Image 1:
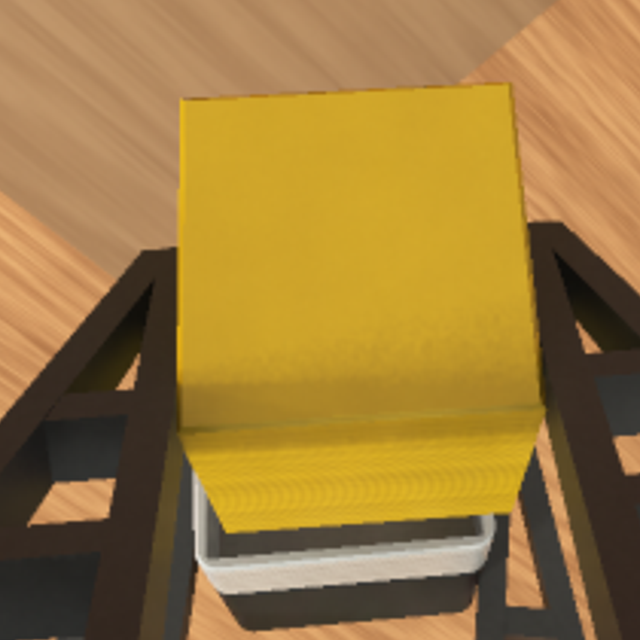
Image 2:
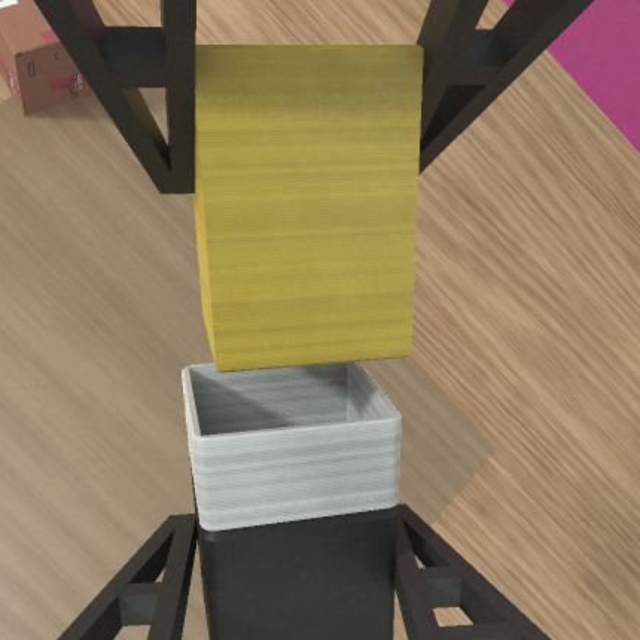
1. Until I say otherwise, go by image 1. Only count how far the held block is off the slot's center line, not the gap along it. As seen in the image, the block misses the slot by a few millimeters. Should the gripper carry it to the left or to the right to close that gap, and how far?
To the left, 2.7 mm

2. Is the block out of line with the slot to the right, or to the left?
right

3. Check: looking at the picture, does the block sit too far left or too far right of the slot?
Too far right
